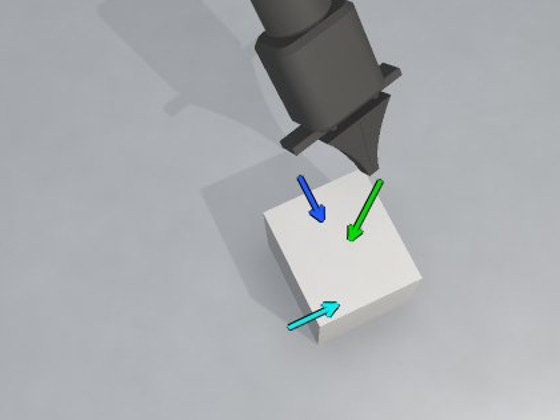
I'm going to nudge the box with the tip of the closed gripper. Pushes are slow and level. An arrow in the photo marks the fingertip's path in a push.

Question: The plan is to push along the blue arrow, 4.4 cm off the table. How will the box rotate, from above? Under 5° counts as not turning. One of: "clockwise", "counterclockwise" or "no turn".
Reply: no turn

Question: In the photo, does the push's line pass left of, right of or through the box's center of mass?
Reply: Through it

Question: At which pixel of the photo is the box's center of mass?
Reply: (339, 260)

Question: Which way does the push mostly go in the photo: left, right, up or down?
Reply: down

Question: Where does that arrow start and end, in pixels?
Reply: From (300, 177) to (321, 219)
